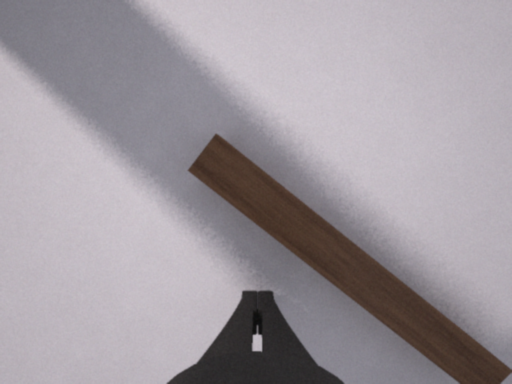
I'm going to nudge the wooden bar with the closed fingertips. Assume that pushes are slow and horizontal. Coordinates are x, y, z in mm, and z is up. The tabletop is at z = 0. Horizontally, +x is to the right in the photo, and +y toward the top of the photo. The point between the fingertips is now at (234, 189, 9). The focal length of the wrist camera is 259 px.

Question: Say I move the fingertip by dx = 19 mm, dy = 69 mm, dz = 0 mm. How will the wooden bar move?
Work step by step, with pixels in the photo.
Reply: The push goes from (257, 301) to (292, 185).
In the photo, it goes mostly up.
The center of mass is at (349, 266).
The push's line passes left of the center of mass.
Pushing up, left of the center of mass, turns it clockwise.
Answer: It slides, and turns clockwise by about 20° (seen from above).

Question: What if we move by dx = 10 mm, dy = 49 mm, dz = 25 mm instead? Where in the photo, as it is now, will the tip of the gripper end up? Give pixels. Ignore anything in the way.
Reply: (278, 232)

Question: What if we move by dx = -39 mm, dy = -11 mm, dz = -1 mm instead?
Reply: (192, 318)
